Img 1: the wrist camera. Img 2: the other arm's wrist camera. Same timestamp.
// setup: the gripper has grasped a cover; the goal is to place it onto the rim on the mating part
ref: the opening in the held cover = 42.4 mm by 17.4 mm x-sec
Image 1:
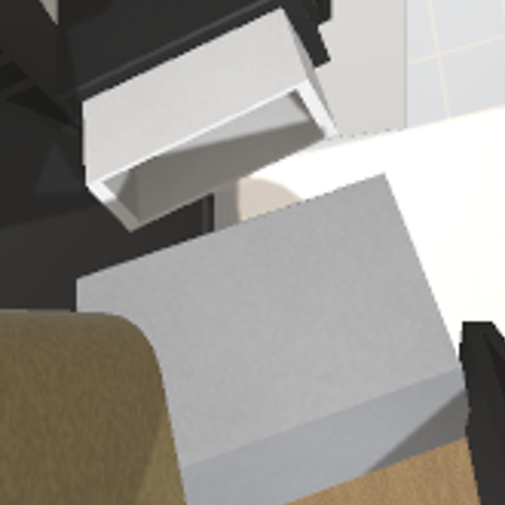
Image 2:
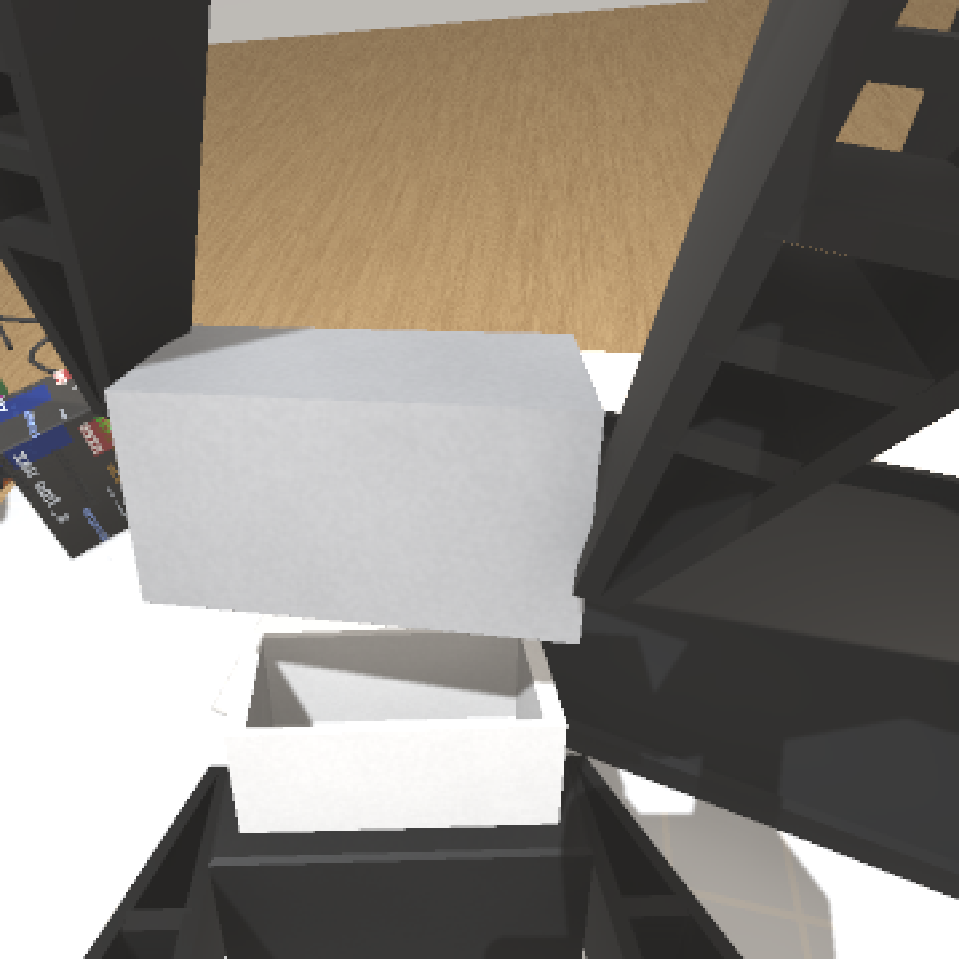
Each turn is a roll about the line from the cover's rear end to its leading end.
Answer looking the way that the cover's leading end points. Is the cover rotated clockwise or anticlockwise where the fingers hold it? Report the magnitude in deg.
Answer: anticlockwise, 12°
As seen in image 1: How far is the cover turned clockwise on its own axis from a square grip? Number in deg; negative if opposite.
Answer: -12
